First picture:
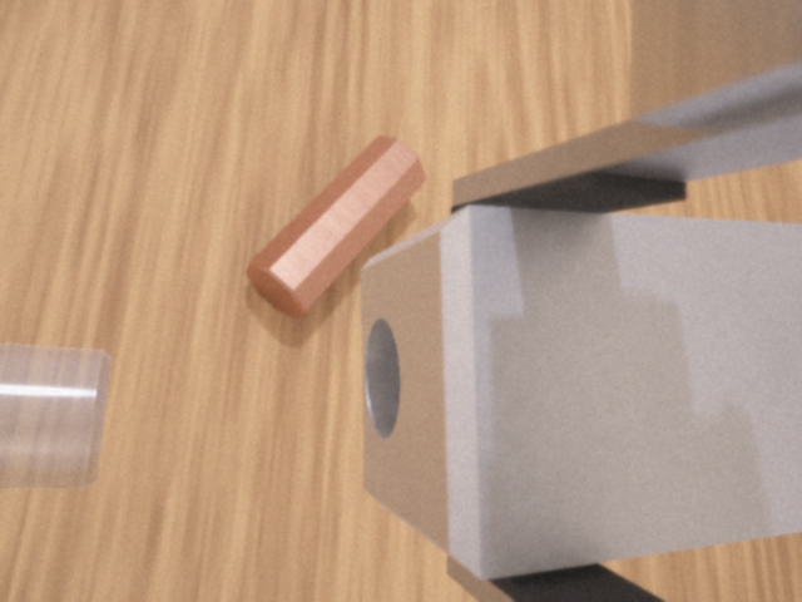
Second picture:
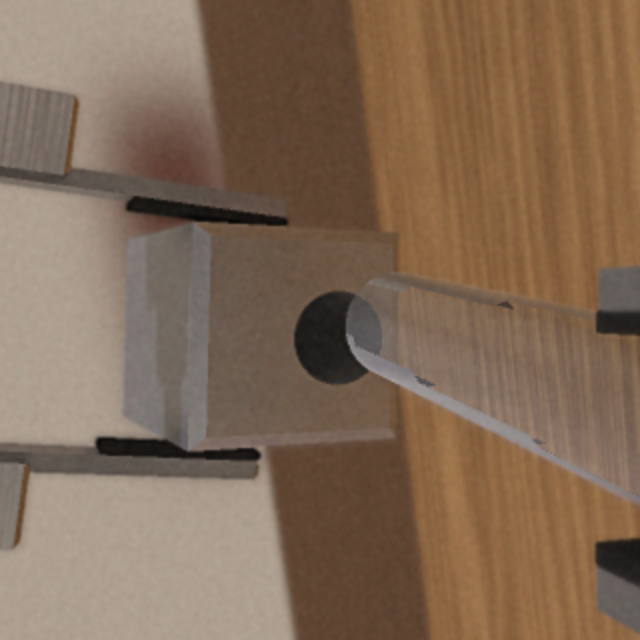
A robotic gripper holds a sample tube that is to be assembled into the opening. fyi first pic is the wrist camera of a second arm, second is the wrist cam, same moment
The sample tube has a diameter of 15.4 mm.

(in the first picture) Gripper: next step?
Swing the sample tube's back end 5 degrees down in the image and 6 degrees away from the camera, pivoting on its tip. Move the sample tube 3.5 mm up in the image and 4.9 mm away from the camera. Then guide it straight in.
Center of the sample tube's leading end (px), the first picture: (104, 417)
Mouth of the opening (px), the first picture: (381, 377)
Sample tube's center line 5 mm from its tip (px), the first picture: (55, 416)
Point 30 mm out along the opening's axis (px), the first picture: (152, 386)
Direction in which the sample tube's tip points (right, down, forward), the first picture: [0.91, 0.10, 0.40]
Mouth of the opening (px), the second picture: (339, 337)
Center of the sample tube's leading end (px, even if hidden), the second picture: (394, 323)
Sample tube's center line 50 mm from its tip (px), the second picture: (553, 378)
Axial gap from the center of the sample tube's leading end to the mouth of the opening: 34.9 mm
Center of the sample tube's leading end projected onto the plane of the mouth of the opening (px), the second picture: (312, 319)
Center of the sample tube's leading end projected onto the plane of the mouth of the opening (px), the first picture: (392, 403)
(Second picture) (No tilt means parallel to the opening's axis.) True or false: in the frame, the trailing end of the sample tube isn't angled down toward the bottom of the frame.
False
